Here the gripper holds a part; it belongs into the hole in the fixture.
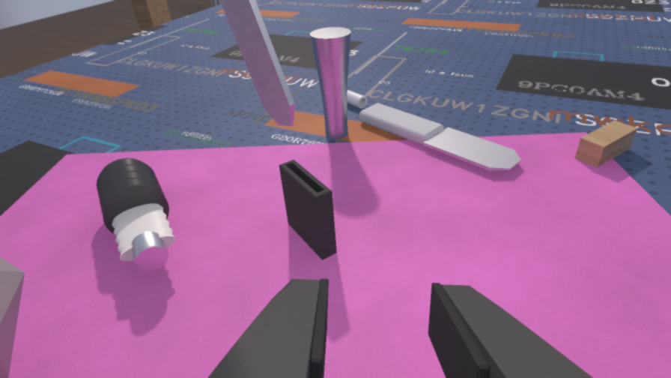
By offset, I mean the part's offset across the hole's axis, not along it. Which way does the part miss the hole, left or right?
left

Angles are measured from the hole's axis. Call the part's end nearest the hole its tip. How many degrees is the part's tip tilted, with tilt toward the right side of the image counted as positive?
14°

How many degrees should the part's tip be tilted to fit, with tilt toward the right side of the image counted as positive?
-14°

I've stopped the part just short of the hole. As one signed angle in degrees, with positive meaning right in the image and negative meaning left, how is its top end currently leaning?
-14°

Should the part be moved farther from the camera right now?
Yes

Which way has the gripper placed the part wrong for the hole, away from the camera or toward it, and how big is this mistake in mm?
Toward the camera, 2.5 mm.

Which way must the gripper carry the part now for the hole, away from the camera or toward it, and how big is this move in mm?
Away from the camera, 2.5 mm.

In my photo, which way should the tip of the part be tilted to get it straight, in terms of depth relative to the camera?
Away from the camera
